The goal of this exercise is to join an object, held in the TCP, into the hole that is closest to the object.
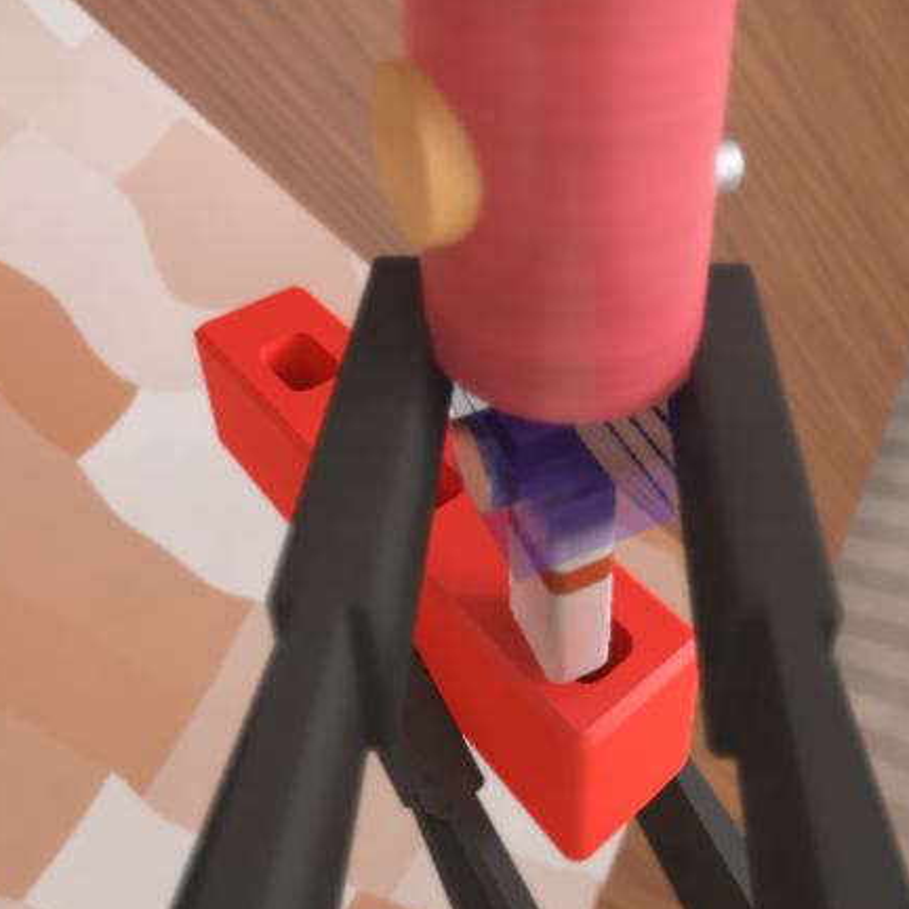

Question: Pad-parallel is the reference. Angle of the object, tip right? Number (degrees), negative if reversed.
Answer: 0
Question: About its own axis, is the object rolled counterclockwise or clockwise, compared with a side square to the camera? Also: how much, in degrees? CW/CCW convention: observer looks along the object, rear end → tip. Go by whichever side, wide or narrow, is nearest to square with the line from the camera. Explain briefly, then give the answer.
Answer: Across its tip, its midline runs from (529, 644) to (585, 620)
Square to the camera, that would run from (526, 631) to (589, 632)
So it's rolled about 27° counterclockwise
Answer: 27° counterclockwise
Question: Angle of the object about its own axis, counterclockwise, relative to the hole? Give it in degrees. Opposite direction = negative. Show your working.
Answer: Across its tip, its midline runs from (529, 644) to (585, 620)
Matched to the hole, that would run from (534, 650) to (580, 614)
So it's rolled about 15° clockwise
Answer: -15
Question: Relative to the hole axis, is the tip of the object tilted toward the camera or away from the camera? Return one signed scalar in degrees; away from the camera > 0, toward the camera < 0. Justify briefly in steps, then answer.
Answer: Tip at (557, 631)
50 mm back along its center line: (562, 235)
If it were straight, that would be at (562, 235)
The difference has a component of 0.0 px toward the camera
At about 6.63 px/mm, that's 0.0 / 6.63 = 0.0 mm
Its rear end leans asin(0.0 / 50) = 0° that way
Answer: 0
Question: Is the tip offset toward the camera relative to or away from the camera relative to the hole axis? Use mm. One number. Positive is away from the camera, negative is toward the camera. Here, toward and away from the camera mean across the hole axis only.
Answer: -1.9
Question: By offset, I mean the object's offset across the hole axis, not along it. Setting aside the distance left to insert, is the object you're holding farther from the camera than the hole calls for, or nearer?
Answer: Nearer
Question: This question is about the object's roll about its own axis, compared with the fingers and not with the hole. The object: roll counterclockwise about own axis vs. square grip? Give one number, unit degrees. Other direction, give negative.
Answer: +27
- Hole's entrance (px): (572, 626)
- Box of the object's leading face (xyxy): [507, 580, 610, 688]
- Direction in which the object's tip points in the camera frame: [-0.01, 0.85, 0.52]
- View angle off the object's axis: 36°
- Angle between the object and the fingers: 91°
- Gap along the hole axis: 1.7 mm
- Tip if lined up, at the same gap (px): (572, 616)
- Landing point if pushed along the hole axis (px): (557, 642)
